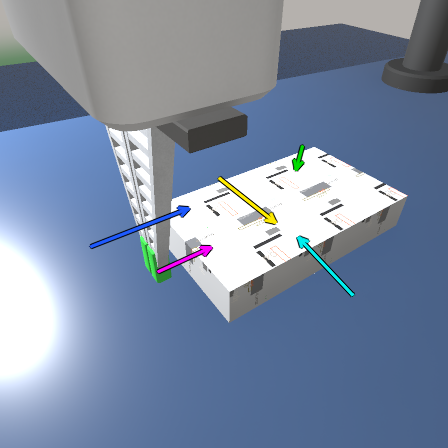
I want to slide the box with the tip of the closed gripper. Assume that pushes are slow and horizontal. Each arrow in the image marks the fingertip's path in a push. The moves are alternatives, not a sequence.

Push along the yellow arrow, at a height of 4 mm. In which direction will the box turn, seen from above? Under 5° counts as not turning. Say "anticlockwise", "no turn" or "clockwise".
no turn

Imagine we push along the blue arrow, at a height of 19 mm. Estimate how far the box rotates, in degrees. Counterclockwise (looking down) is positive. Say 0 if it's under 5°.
-6

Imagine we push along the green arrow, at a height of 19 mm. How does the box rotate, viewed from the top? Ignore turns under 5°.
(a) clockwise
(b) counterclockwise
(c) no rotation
a
